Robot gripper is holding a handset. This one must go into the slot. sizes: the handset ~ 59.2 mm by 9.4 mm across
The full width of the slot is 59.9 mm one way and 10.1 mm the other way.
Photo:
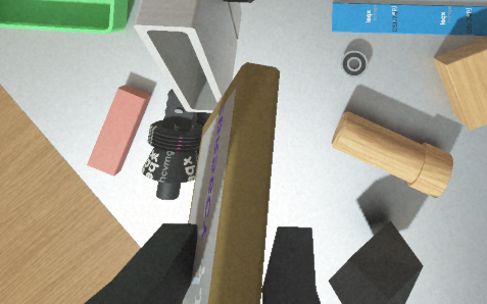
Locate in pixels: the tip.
(236, 100)
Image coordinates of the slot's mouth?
(189, 77)
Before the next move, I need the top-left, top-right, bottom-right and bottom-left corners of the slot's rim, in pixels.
(145, 29), (186, 31), (220, 110), (191, 109)
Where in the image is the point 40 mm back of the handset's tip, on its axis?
(215, 258)
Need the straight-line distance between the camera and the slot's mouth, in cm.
15.2 cm
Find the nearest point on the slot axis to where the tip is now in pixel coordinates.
(185, 101)
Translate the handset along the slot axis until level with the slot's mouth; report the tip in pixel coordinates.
(239, 76)
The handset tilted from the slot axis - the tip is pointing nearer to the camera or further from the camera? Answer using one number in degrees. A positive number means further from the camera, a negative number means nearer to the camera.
-1
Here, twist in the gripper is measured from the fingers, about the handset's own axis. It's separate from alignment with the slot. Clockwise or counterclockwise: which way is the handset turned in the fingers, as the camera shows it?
clockwise
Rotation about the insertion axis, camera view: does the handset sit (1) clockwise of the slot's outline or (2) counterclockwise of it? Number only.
1
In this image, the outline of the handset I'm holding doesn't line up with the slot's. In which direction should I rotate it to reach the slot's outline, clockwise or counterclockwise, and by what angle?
Counterclockwise, 19°.
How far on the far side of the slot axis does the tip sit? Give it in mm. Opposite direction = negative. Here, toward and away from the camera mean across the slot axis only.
-6
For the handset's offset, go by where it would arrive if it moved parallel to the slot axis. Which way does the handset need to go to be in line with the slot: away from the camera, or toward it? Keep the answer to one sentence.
It needs to go away from the camera.
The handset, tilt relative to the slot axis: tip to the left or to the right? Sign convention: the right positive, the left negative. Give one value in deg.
0
